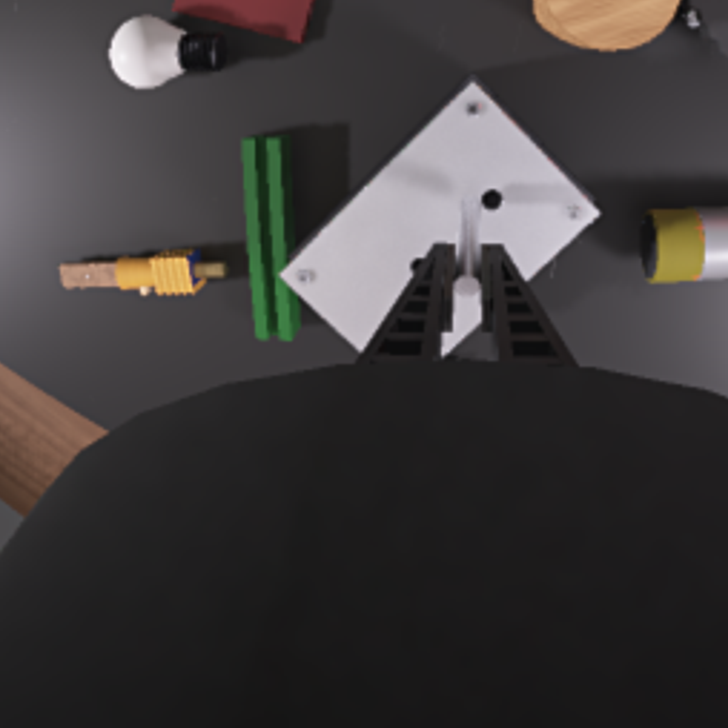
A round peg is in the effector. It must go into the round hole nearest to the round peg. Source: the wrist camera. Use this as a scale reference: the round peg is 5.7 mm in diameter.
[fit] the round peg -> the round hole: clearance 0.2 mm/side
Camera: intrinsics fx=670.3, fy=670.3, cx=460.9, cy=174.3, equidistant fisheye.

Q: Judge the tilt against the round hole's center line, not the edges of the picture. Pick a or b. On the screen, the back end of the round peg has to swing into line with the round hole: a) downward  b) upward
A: b
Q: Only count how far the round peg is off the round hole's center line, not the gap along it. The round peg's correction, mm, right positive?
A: 6.0 mm
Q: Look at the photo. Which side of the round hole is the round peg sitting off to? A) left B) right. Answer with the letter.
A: A
